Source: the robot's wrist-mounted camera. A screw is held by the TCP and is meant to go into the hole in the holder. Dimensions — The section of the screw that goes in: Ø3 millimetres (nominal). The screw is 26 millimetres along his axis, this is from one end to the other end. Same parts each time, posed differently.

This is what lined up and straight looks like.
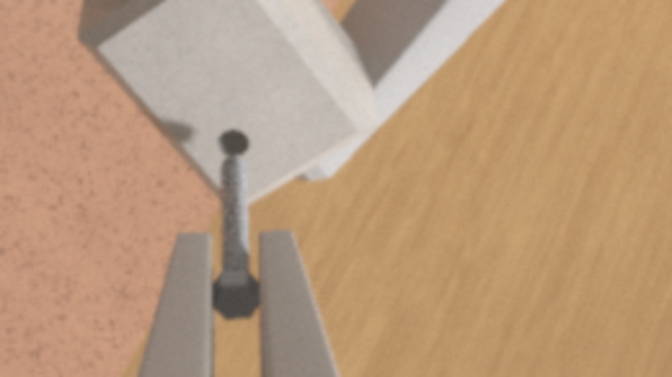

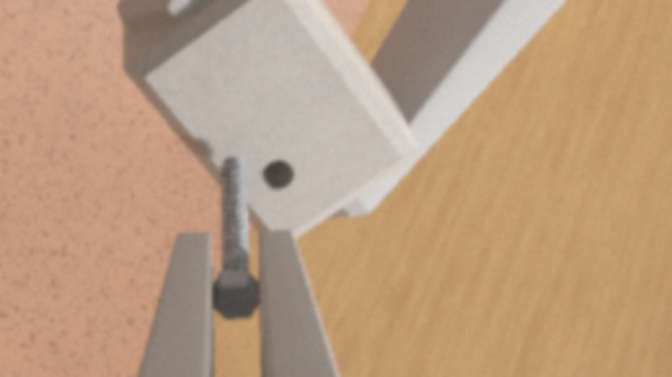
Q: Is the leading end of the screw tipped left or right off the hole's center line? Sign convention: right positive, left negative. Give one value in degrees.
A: +4.9

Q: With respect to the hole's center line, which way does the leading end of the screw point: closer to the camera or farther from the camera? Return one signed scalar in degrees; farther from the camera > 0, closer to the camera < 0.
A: -6.9

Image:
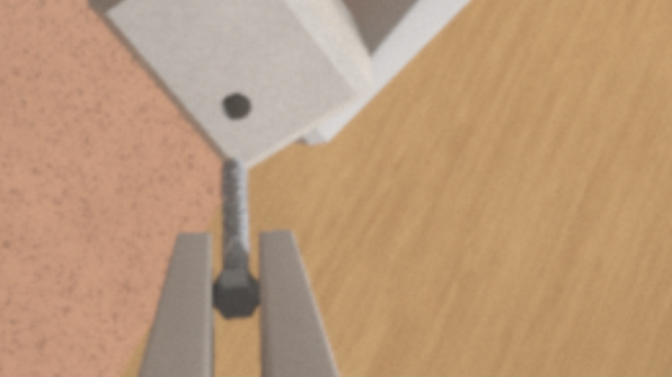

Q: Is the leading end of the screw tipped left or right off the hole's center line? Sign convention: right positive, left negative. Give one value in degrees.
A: 0.0

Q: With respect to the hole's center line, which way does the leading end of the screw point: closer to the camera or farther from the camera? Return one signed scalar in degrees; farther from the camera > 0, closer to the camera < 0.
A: 0.0

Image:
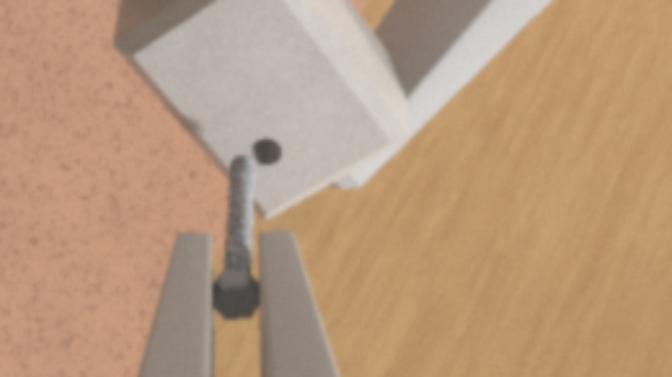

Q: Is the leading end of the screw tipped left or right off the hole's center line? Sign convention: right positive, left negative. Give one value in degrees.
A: +0.9

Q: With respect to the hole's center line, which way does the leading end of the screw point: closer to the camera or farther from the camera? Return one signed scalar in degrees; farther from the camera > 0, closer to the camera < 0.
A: 0.0

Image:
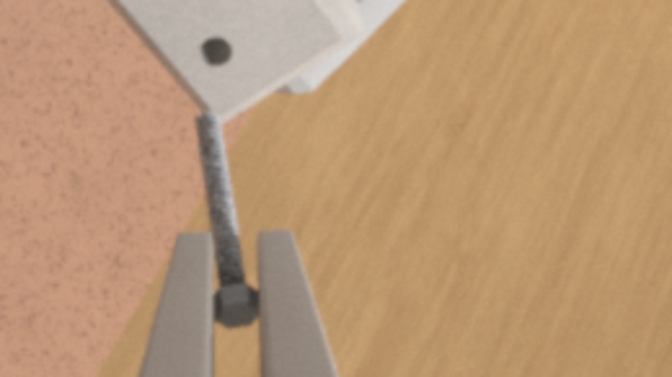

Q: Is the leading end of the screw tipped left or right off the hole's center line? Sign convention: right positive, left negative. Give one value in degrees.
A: -7.3

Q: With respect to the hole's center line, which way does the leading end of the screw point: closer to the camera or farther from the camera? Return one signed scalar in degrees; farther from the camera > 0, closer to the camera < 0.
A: -21.3

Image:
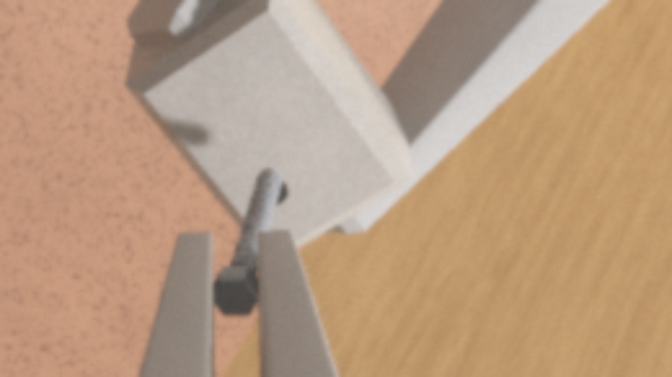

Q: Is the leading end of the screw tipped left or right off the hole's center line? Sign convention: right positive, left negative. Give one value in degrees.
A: +7.8

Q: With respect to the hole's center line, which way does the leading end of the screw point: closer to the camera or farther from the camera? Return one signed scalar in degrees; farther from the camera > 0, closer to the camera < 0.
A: -1.0

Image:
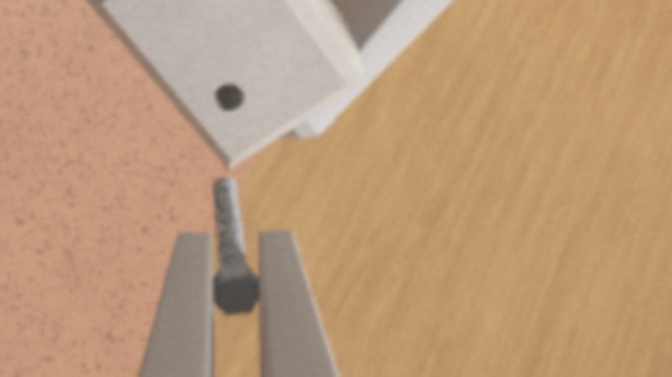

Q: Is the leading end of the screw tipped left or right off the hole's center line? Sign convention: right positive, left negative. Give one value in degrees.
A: -1.5

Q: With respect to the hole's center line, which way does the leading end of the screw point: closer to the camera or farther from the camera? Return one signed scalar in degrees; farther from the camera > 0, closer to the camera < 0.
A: +4.0

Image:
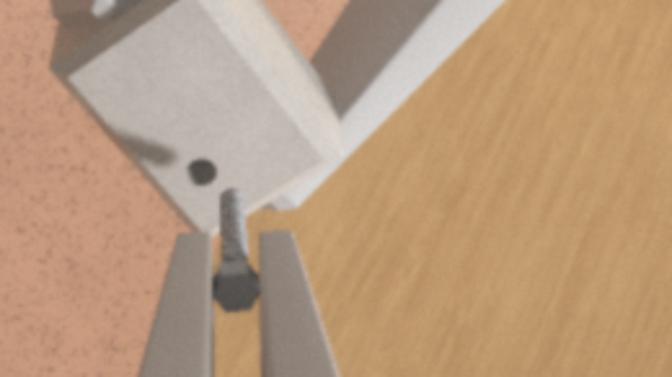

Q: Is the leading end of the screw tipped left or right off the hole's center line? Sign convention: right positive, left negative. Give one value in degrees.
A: -0.4

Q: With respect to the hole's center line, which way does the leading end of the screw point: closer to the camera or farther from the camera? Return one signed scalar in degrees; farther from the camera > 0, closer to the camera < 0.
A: +9.5
